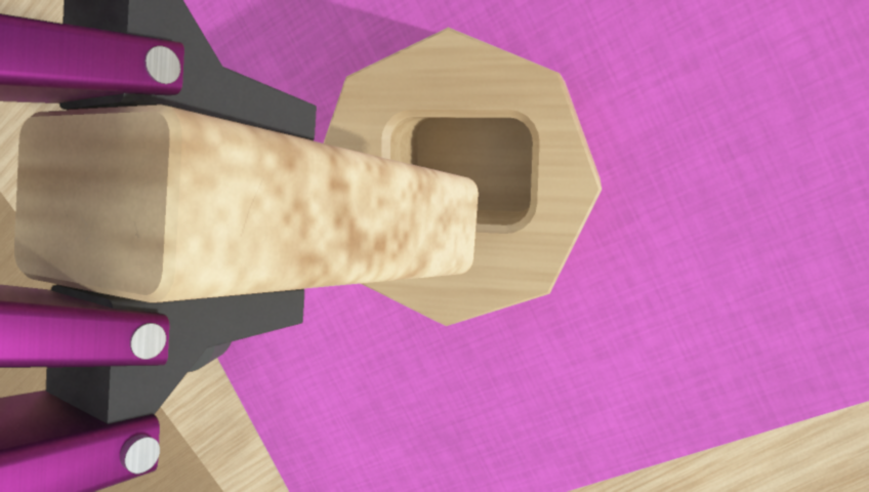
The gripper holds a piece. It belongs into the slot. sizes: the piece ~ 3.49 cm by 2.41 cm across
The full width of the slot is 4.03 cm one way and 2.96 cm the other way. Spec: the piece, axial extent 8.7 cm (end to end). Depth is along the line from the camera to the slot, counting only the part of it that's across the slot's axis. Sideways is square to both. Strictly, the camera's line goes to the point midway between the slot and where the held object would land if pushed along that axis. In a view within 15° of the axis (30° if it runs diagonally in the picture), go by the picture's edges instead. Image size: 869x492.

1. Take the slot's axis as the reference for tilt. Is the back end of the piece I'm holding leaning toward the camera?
No.
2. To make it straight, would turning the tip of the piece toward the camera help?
No
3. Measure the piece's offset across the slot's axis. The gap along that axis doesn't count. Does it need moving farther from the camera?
No.
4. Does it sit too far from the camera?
Yes.
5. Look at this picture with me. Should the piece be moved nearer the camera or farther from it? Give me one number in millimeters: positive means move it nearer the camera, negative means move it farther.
+12 mm
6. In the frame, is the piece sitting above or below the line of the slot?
Below
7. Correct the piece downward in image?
No
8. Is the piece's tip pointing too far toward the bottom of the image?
Yes
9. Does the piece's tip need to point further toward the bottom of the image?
No
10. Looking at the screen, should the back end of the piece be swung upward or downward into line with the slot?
downward
